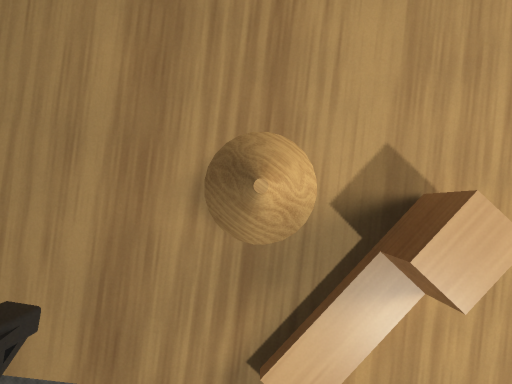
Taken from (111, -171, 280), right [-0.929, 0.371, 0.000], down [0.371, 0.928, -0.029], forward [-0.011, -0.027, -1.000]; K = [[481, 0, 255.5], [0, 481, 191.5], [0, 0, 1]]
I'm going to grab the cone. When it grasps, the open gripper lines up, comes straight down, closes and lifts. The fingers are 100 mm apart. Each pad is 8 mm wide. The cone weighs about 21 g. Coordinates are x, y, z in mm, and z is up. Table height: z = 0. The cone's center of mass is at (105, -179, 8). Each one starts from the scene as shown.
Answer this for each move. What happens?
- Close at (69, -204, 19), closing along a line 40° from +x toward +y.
A finger hits the cone on the way in.
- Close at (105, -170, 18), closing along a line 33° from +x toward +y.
It slips out of the fingers as they lift.
